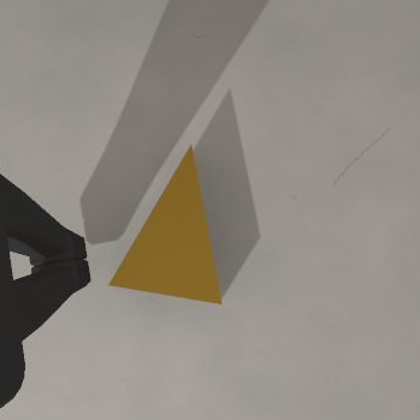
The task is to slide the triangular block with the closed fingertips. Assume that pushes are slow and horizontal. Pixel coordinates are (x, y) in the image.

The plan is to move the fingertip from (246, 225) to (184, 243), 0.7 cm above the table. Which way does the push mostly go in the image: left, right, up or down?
left

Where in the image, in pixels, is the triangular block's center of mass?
(175, 244)

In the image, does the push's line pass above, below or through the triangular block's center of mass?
Through it

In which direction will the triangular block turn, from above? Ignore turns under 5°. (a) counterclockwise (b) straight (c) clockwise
b
